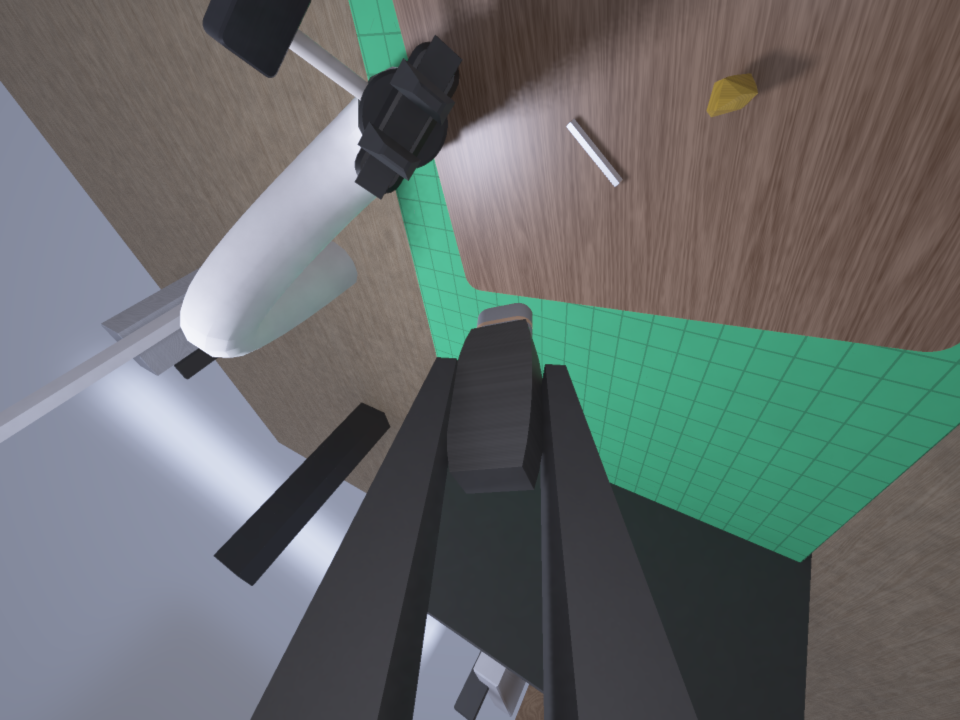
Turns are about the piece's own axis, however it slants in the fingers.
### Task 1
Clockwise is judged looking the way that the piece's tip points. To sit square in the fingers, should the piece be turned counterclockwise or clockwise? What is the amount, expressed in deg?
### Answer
Clockwise, 19°
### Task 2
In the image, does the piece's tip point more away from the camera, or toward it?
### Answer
Away
